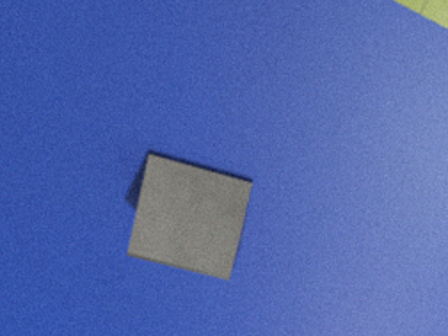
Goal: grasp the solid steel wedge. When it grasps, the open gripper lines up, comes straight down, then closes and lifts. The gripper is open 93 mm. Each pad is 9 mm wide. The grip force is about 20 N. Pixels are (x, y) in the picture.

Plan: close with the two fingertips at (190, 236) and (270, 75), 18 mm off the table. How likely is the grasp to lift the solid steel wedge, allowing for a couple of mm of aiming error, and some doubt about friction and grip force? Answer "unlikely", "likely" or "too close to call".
unlikely
